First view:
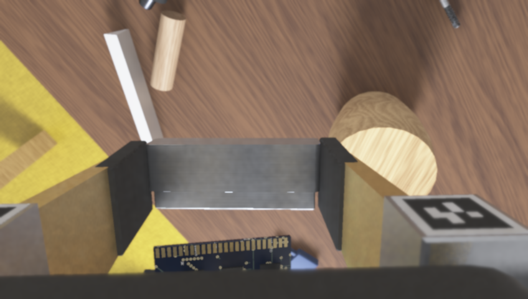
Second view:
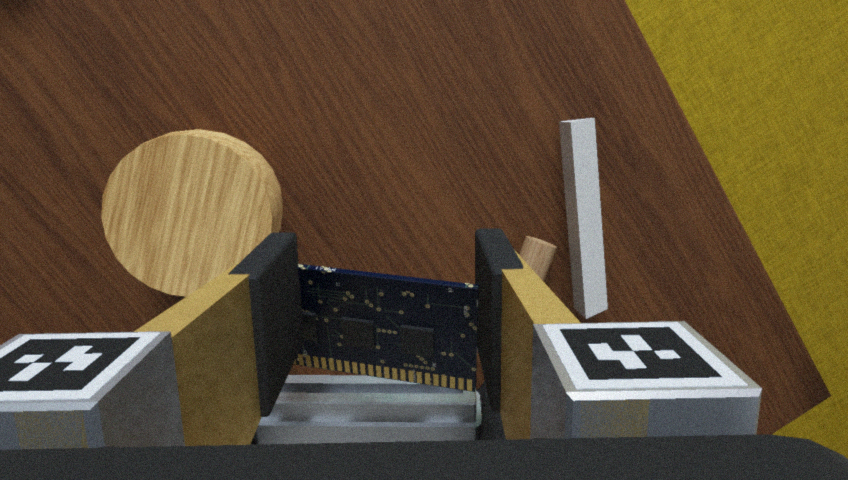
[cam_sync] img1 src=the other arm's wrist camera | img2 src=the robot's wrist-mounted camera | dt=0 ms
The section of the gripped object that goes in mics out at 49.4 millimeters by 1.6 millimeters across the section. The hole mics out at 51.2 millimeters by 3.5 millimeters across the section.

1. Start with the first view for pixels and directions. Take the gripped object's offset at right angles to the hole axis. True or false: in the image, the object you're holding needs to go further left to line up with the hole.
False

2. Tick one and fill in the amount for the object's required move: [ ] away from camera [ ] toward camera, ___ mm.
Away from camera, 6.2 mm

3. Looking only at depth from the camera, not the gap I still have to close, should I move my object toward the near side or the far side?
Toward the far side.

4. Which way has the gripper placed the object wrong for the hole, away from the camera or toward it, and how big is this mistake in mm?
Toward the camera, 6.2 mm.
